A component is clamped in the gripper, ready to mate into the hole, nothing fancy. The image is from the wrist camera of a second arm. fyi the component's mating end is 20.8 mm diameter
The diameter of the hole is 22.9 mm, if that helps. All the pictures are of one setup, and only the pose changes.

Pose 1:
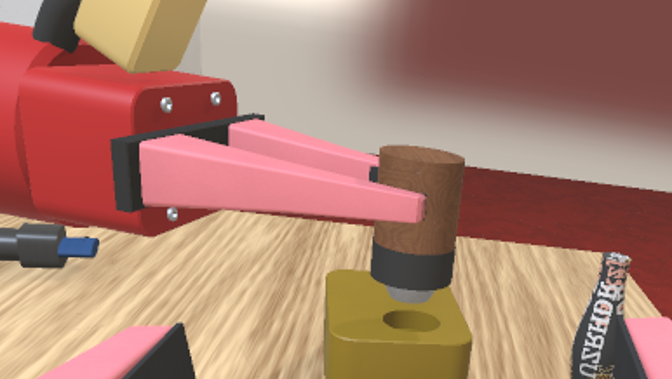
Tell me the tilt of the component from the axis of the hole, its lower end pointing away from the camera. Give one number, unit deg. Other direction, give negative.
0
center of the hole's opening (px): x=411, y=320
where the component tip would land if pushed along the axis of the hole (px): x=407, y=314

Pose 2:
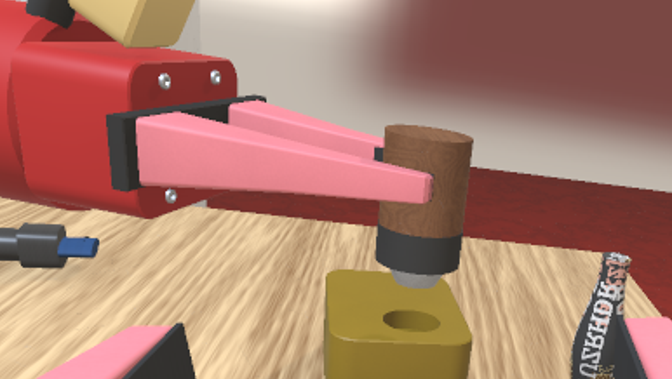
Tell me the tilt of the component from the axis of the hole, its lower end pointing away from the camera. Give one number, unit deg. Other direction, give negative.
0
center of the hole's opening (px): x=411, y=320
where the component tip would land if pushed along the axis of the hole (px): x=411, y=320

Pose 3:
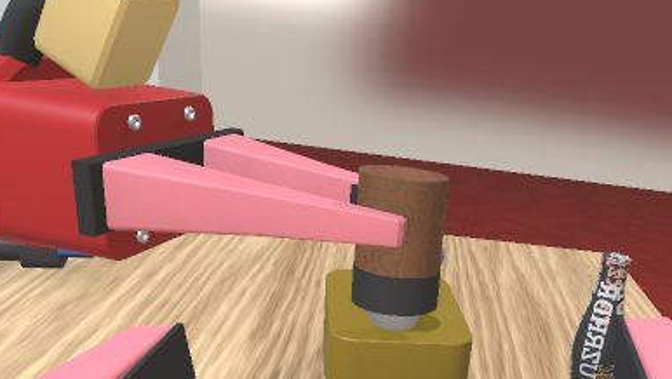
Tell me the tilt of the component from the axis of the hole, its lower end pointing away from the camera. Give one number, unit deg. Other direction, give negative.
-3
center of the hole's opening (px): x=411, y=320
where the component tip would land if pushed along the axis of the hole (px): x=392, y=330

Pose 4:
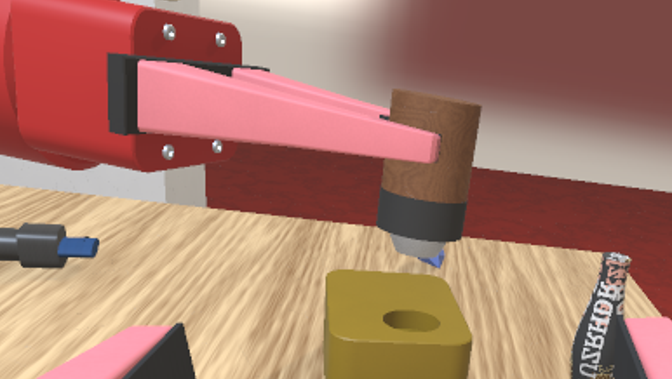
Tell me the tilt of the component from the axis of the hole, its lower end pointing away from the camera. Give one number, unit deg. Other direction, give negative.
-3
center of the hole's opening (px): x=411, y=320
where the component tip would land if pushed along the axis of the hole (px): x=409, y=322

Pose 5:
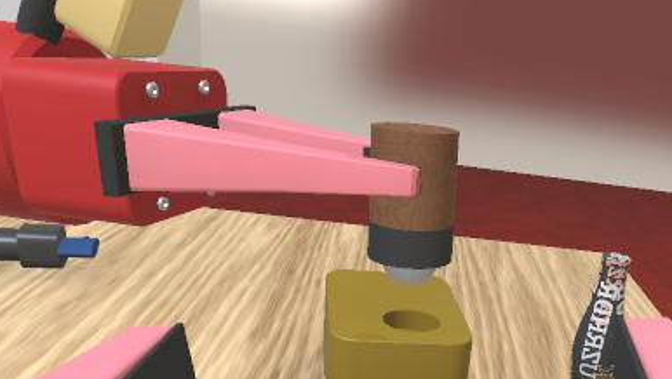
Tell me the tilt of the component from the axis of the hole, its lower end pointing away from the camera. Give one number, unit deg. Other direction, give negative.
-2
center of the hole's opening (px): x=411, y=320
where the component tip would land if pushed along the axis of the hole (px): x=405, y=319

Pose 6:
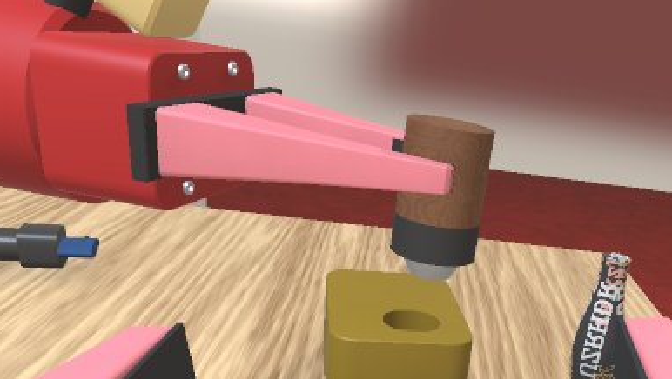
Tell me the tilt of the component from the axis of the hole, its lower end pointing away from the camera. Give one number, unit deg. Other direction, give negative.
-1
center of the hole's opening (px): x=411, y=320
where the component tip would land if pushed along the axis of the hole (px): x=424, y=323

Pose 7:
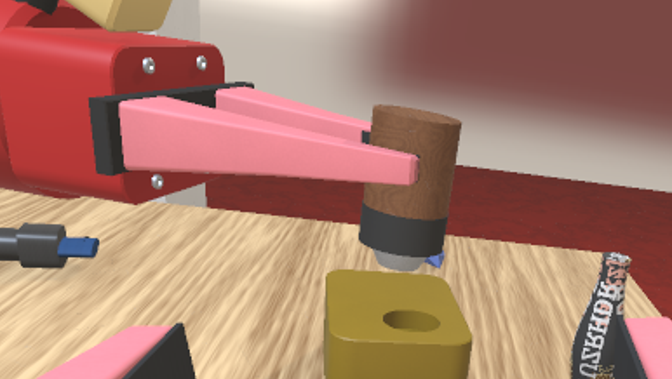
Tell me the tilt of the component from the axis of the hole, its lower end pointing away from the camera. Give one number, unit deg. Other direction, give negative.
-1
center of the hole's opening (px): x=411, y=320
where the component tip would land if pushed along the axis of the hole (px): x=393, y=317

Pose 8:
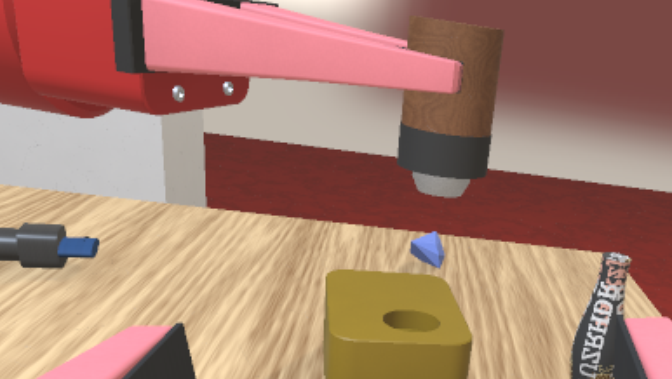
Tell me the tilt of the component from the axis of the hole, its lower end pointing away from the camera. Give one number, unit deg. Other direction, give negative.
0
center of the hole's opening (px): x=411, y=320
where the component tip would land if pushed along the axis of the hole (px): x=425, y=325
